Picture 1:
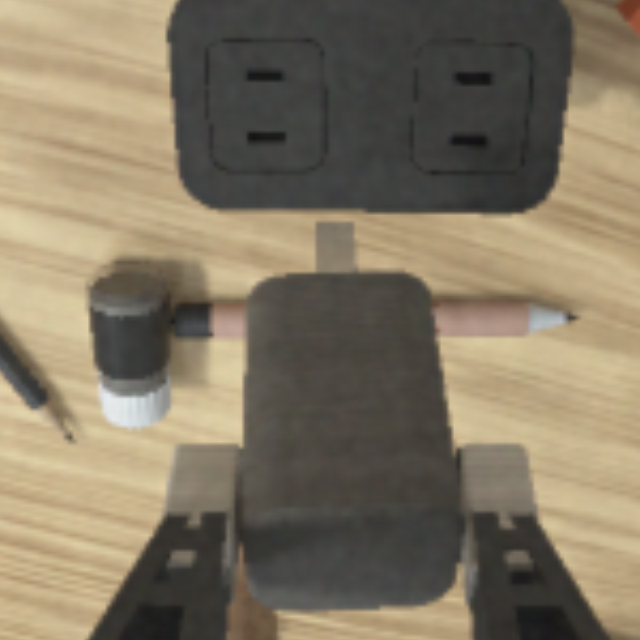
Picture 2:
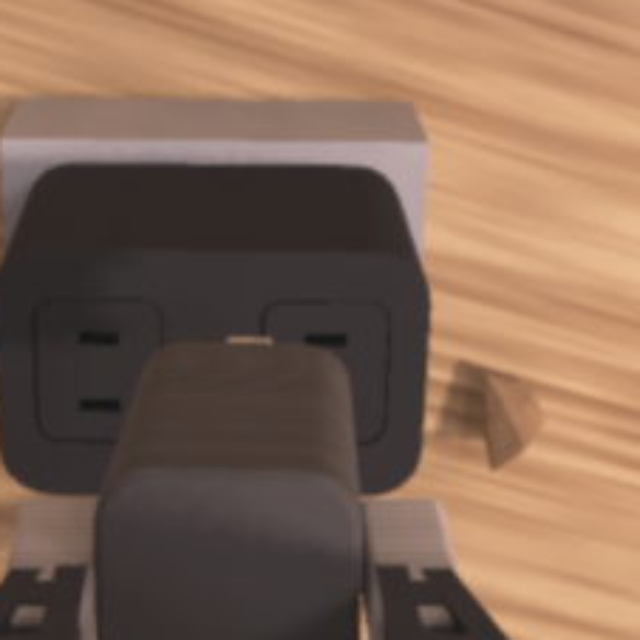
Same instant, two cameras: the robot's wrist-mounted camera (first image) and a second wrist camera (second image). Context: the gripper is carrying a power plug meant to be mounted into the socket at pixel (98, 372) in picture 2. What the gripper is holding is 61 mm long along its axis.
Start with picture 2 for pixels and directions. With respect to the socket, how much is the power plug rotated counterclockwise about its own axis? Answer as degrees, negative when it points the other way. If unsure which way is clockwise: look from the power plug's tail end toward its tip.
1

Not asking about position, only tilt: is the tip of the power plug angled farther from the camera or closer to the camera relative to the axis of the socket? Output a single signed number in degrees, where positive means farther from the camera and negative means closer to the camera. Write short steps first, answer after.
Tip at (250, 383)
50 mm back along its center line: (232, 538)
If it were straight, that would be at (255, 600)
The difference has a component of 56.0 px closer to the camera
At about 7.62 px/mm, that's 56.0 / 7.62 = 7.3 mm
Its tail end leans asin(7.3 / 50) = 8° that way, so its tip points farther from the camera
=> 8

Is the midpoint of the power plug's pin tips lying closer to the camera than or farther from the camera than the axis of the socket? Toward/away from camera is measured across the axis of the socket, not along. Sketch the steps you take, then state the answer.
Picture 2: tip at (250, 383), socket at (98, 372)
Picture 1: tip at (334, 253), socket at (472, 110)
Let g be the gap along the axis, d the offset away from picture 2's camera, and s the offset to the right in picture 2
s ≈ 23.9 mm
In picture 2 it looks -2.3 mm out along the axis: 0.48 g + 0.87 d - 0.09 s = -2.3
In picture 1 it looks 17.2 mm out along the axis: 0.41 g - 0.84 d - 0.35 s = 17.2
Solving: g = 29.1 mm, d = -16.2 mm
=> closer

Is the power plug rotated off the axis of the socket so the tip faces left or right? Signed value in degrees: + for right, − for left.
4

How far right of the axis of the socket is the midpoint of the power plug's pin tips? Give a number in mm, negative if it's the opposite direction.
23.9

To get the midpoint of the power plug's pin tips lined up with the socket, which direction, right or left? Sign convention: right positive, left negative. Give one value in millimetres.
-23.9
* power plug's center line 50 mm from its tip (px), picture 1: (349, 497)
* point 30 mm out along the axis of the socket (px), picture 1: (491, 184)
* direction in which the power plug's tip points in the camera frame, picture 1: [-0.04, -0.74, 0.67]
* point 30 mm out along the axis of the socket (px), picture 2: (80, 468)
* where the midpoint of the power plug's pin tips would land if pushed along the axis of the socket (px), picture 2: (247, 298)
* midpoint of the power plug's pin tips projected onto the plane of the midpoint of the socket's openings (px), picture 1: (336, 173)
